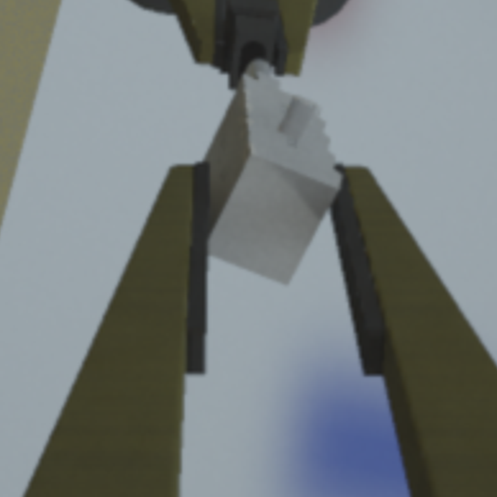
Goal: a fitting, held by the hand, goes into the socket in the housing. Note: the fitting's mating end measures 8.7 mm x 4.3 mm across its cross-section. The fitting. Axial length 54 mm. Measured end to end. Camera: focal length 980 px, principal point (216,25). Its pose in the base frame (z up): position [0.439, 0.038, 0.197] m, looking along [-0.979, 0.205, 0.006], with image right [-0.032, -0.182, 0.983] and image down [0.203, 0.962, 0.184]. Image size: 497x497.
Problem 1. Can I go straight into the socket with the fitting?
No. Turn the fitting 16 degrees counterclockwise, as seen from its back end. Then slide it straight in.
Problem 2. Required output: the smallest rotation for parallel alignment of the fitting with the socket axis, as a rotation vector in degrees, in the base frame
[0, 0, 0]
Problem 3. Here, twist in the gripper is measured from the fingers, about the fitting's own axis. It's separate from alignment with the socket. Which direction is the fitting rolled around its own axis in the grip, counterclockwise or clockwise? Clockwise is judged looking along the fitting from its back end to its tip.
clockwise
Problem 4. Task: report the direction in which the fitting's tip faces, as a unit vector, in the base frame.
[-1.00, -0.08, -0.05]
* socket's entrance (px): (251,63)
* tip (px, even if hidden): (253,80)
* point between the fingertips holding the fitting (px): (268,179)
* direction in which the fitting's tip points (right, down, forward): [0.00, -0.29, 0.96]
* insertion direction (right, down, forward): [0.00, -0.29, 0.96]
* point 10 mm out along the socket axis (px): (253,81)
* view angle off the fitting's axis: 20 degrees
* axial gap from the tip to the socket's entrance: 10 mm
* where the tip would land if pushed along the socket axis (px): (251,63)
